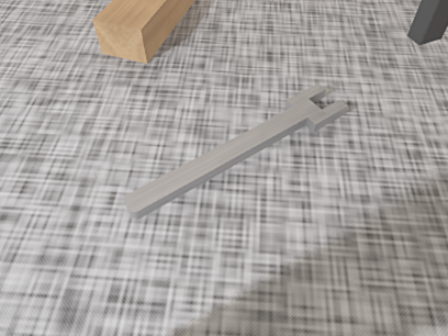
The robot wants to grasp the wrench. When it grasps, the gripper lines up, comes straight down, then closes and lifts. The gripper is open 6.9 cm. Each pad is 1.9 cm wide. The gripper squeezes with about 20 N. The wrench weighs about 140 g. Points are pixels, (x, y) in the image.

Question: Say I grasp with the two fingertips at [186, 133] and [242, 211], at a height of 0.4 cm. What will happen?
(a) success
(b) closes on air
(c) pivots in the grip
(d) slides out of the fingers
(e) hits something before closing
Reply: a
